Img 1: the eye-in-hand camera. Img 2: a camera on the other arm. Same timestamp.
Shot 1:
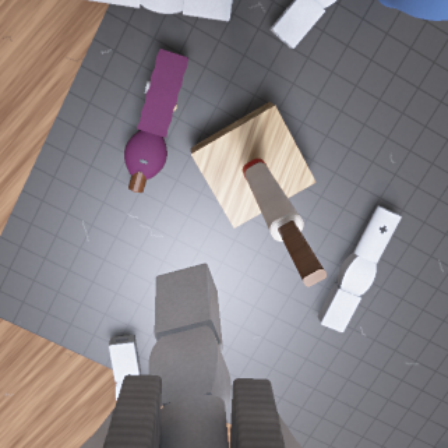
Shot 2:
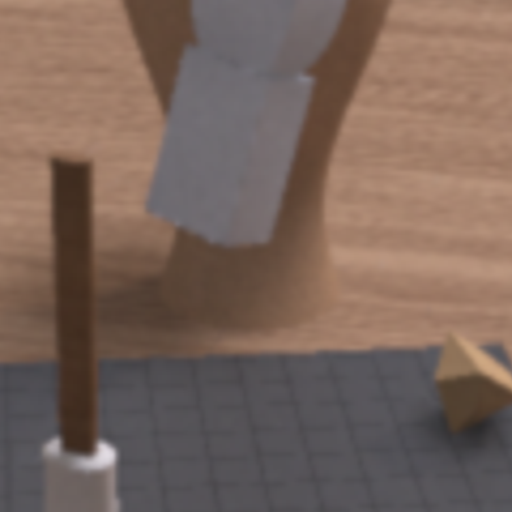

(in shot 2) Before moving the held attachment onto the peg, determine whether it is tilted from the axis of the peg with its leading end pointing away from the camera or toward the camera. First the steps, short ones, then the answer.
If it were straight, the held attachment would be seen about 65° from end-on
It's seen about 76° from end-on
Its back end leans 76 - 65 = 11° away from the camera, so its leading end points toward the camera
Answer: Toward

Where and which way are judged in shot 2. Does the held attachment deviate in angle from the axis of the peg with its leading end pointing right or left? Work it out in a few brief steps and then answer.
Leading end at (206, 227)
20 mm back along its center line: (251, 58)
If it were straight, that would be at (208, 61)
The difference has a component of 45.0 px right
At about 9.02 px/mm, that's 45.0 / 9.02 = 5.0 mm
Its back end leans asin(5.0 / 20) = 14° that way, so its leading end points left
Answer: Left

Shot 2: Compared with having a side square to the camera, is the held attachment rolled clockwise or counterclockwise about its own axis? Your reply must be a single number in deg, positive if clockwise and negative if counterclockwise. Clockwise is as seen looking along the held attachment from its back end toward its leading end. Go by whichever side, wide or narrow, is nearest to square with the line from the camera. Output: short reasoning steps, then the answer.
Across its leading end, its midline runs from (165, 208) to (248, 245)
Square to the camera, that would run from (154, 213) to (257, 241)
So it's rolled about 34° clockwise
Answer: +34

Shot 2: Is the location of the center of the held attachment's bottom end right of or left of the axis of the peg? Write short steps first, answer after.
Leading end at (206, 227), peg at (71, 156)
Gap along the axis ≈ 1.8 mm
Pushed straight on, it lands at (206, 241)
Its miss has a component of 133.8 px right
Scale that way ≈ 8.28 px/mm
Offset = 133.8 / 8.28 = 16.2 mm
Answer: Right

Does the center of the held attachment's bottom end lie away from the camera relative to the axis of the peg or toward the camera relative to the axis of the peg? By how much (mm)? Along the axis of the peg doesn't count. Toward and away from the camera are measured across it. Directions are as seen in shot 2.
25.1 mm toward

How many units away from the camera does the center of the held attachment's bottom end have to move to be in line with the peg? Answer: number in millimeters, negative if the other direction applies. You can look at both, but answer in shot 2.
+25.1

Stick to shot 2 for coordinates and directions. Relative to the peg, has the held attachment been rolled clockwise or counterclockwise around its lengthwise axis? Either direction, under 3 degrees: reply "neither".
Clockwise
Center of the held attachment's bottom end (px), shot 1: (186, 283)
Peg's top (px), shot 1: (314, 277)
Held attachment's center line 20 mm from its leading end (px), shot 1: (189, 344)
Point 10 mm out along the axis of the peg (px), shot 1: (323, 293)
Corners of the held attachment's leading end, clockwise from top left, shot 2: (141, 210), (189, 207), (270, 243), (224, 248)
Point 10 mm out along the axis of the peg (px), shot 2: (69, 81)
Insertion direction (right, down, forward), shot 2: [-0.02, 0.87, 0.49]
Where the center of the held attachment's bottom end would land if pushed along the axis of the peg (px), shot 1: (186, 281)

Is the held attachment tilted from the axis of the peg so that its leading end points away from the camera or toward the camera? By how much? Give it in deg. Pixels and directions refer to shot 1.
17 degrees toward

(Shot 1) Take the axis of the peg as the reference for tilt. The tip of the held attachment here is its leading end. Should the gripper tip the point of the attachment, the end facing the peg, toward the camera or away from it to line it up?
Away from it
